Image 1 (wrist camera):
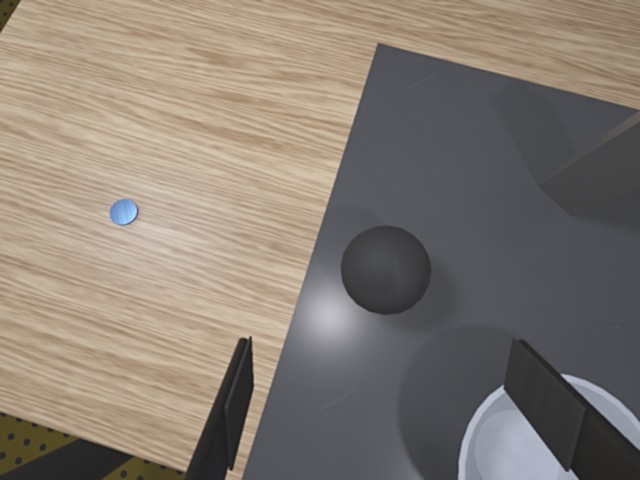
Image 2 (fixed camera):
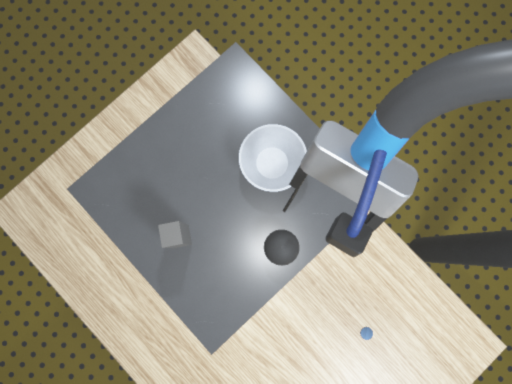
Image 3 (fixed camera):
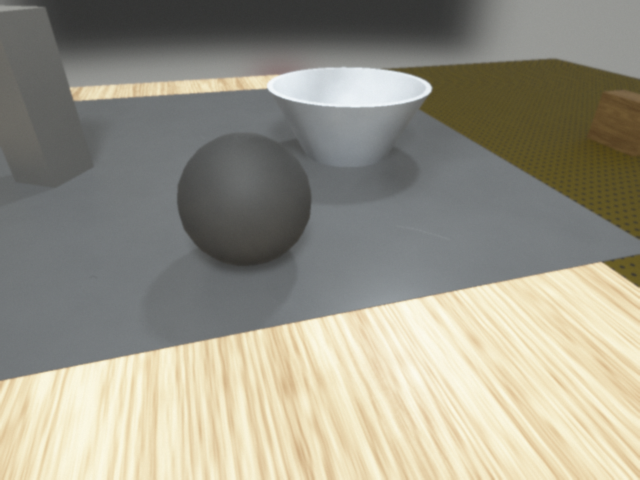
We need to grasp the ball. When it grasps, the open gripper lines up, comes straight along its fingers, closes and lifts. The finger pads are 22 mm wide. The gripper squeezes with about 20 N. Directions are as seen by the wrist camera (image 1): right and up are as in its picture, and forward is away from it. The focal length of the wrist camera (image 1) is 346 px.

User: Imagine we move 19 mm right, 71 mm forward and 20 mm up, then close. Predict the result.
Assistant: The fingers miss it, and close on air.
